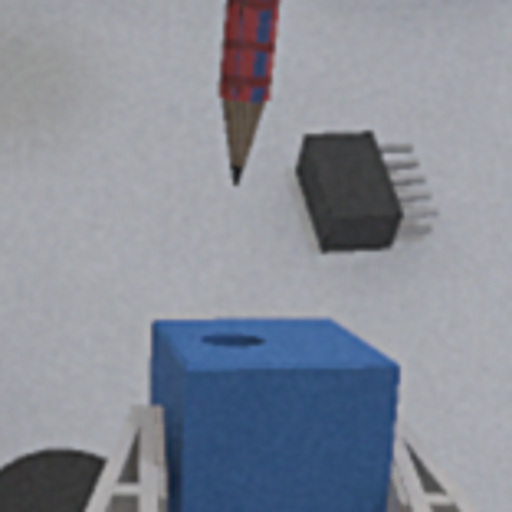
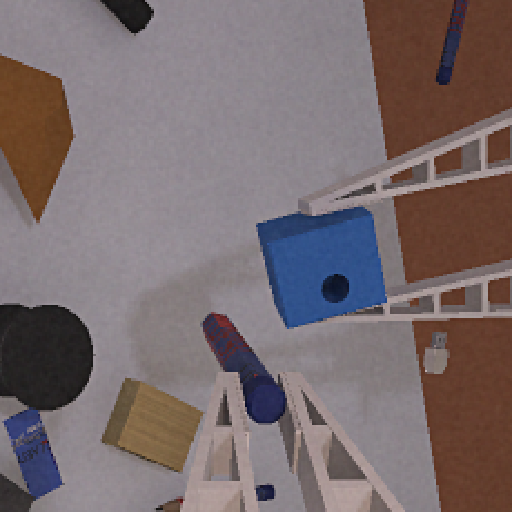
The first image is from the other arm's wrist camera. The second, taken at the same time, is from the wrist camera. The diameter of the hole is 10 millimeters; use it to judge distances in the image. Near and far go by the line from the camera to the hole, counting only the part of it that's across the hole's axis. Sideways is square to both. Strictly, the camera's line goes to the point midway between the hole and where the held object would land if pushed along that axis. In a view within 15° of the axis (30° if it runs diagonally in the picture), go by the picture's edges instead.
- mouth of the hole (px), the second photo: [335, 288]
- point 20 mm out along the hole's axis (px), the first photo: [237, 206]
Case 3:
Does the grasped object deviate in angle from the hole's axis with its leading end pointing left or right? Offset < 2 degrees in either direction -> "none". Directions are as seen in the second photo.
left
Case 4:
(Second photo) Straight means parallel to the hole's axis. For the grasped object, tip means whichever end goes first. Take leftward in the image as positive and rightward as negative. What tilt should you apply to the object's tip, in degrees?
-6°
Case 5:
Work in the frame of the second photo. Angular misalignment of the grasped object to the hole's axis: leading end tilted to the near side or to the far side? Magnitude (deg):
1 degree to the far side
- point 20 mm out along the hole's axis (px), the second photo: [347, 304]
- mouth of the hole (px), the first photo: [232, 340]
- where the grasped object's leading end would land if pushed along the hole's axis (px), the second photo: [204, 299]
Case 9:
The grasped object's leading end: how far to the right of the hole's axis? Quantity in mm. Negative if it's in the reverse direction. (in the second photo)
-41.3
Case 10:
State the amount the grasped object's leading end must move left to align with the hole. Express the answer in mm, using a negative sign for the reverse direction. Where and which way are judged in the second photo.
-41.3
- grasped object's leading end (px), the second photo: [208, 315]
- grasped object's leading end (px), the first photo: [235, 185]
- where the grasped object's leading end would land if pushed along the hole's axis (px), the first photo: [231, 293]
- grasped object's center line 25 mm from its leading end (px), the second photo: [221, 334]
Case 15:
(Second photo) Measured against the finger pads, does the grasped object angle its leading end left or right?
left
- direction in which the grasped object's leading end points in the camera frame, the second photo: [-0.14, -0.37, 0.92]
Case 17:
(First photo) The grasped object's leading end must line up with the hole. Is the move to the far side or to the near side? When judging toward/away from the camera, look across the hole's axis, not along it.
near side
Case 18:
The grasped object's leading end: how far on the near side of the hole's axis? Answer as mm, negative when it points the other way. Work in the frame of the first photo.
-45.0
